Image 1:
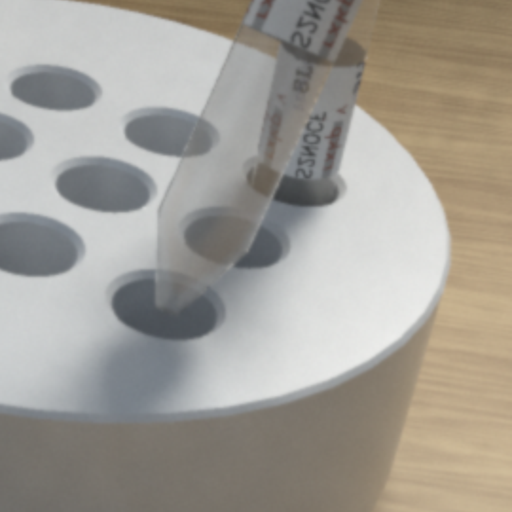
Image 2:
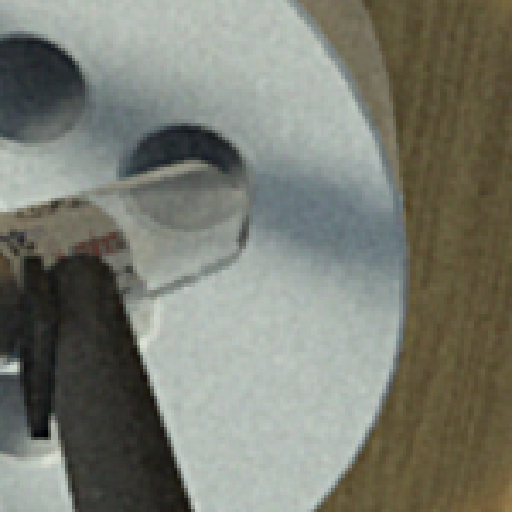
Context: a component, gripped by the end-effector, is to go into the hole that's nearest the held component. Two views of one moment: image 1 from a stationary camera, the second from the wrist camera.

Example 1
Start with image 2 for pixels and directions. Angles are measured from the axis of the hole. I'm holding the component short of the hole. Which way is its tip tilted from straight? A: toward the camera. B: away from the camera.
B

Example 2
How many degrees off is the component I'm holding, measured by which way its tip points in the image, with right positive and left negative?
23°

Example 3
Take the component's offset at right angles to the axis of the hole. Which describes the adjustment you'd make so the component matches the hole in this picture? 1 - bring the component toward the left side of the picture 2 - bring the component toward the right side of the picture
1
